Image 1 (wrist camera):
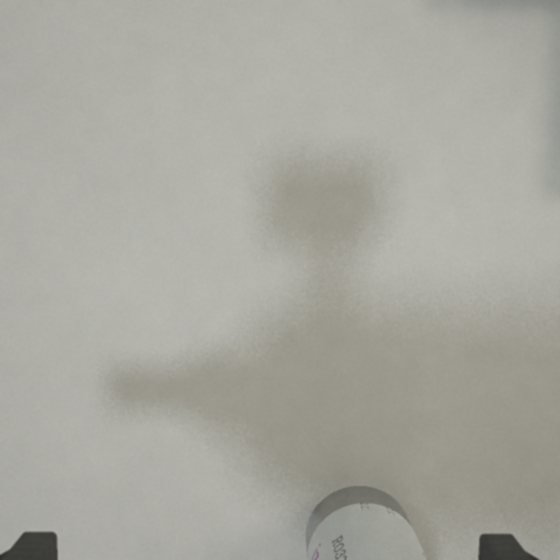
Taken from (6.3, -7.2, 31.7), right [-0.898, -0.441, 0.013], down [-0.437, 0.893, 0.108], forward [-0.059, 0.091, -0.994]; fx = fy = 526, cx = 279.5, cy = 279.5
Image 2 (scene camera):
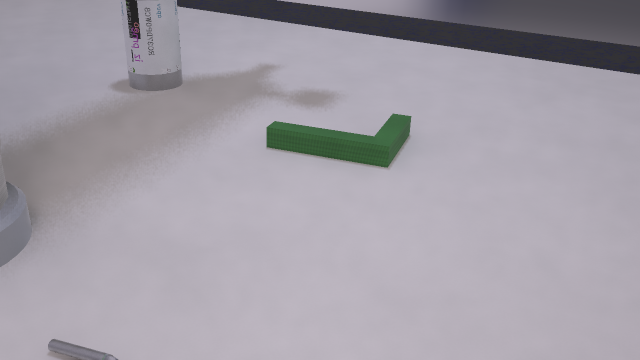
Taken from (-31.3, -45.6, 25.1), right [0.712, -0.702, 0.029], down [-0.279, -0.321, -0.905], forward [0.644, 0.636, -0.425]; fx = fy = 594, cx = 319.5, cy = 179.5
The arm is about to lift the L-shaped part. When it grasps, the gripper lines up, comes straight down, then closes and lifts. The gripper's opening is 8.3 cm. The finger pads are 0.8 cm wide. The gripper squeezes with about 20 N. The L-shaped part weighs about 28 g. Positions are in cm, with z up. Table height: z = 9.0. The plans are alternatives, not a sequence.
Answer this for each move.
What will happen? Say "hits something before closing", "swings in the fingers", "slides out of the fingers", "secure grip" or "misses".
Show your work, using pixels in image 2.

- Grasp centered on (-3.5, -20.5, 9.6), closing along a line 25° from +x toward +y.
Open fingertips: (324, 177) and (361, 133)
Their height above the table: 0.6 cm
Way in: clear.
The fingers overlap it by 1.0 cm from their tips.
Width at the pads: 1.3 cm
Once gripped, the pads press on it head-on.
Weight: about 28 g
Center of mass: (353, 140), 1.3 cm horizontally from the middle of where it's gripped
The pads can hold that.
Answer: secure grip

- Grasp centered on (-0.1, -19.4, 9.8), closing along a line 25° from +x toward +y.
Open fingertips: (348, 154) and (380, 117)
Their height above the table: 0.8 cm
Way in: clear.
The fingers overlap it by 0.7 cm from their tips.
Width at the pads: 1.4 cm
Once gripped, the pads press on it head-on.
Weight: about 28 g
Center of mass: (353, 140), 1.3 cm horizontally from the middle of where it's gripped
The pads can hold that.
Answer: secure grip
